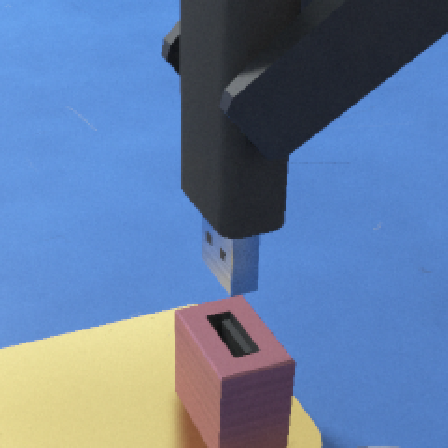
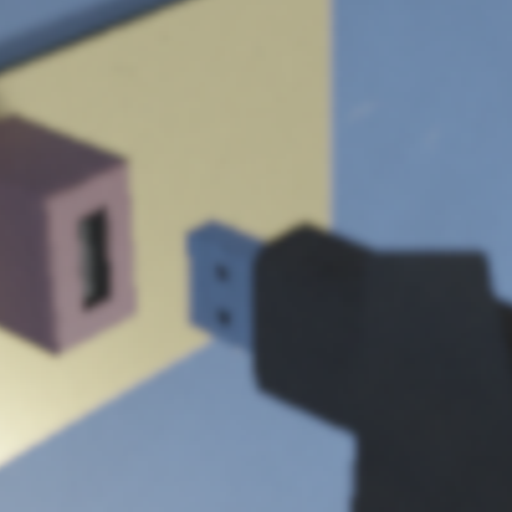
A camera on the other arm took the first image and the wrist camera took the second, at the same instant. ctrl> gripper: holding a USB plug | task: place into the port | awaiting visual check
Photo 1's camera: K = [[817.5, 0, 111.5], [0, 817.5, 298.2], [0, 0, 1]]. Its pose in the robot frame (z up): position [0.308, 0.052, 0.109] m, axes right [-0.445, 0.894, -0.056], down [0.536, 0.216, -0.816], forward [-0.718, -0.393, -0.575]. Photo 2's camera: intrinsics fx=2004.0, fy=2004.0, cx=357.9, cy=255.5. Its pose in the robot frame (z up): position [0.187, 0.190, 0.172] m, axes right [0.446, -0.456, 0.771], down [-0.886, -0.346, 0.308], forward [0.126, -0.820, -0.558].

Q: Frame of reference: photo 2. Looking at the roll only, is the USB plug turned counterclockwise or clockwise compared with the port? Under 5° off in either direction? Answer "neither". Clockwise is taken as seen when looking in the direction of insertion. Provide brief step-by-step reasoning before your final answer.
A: Across its tip, its midline runs from (197, 223) to (200, 319)
Matched to the port, that would run from (197, 223) to (200, 318)
So it's rolled about 0°
Answer: neither
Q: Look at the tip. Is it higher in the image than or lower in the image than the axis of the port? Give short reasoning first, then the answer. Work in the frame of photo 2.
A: Tip at (199, 271), port at (95, 259)
Gap along the axis ≈ 14.1 mm
Pushed straight in, it lands at (108, 232)
Its miss has a component of 30.0 px up in the image
Scale that way ≈ 8.83 px/mm
Offset = 30.0 / 8.83 = 3.4 mm
Answer: Higher
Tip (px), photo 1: (228, 274)
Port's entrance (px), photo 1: (232, 333)
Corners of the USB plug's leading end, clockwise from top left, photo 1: (200, 258), (226, 252), (258, 291), (230, 298)
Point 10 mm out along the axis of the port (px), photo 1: (234, 284)
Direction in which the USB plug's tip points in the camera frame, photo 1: [0.06, 0.82, 0.57]
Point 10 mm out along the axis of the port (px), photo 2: (158, 287)
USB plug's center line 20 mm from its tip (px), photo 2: (338, 331)
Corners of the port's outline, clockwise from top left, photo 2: (76, 219), (107, 203), (113, 298), (83, 315)
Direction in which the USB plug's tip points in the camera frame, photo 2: [-0.77, -0.31, 0.56]
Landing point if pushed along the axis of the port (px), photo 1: (226, 345)
